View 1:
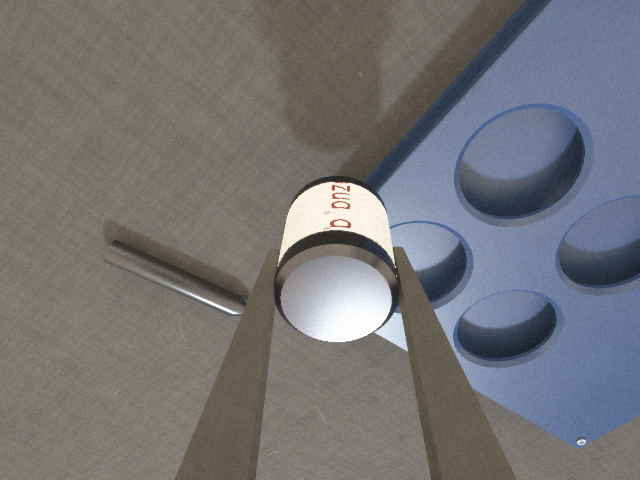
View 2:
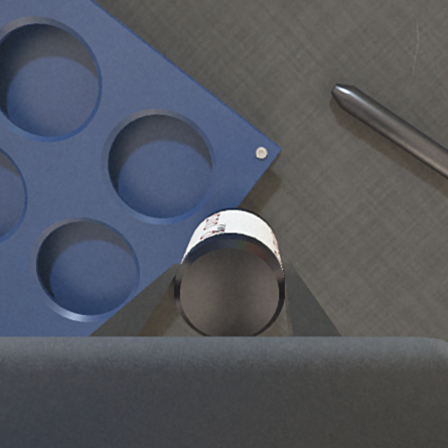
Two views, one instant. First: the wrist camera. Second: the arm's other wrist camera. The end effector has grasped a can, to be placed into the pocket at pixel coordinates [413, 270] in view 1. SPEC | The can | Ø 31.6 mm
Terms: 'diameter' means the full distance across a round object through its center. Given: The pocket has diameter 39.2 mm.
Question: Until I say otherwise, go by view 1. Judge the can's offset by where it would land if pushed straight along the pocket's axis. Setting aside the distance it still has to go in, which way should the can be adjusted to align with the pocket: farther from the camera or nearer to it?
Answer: Farther
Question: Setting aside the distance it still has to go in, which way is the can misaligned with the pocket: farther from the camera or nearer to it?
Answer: Nearer
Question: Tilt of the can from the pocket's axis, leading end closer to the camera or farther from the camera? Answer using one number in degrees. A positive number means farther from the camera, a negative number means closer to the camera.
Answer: 2
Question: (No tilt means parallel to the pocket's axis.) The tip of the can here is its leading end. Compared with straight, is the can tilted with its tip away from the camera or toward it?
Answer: It's tilted with its tip away from the camera.
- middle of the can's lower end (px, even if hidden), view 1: (337, 217)
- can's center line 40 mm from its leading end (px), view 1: (335, 298)
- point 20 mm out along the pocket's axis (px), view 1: (422, 307)
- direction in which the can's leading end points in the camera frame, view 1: [0.04, -0.54, 0.84]
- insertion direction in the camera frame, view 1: [0.02, -0.56, 0.83]
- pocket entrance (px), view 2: (159, 168)
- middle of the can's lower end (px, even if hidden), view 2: (234, 248)
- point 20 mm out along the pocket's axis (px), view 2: (146, 175)
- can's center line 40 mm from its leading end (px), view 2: (229, 293)
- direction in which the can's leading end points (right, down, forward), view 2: [-0.03, -0.25, 0.97]
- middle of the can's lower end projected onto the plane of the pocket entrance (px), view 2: (235, 241)
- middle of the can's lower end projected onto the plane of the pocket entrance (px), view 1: (337, 204)
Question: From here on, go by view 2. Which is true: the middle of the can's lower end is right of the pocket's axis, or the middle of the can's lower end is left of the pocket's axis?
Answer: right
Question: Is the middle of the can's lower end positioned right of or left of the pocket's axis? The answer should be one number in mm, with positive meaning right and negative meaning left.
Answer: 28
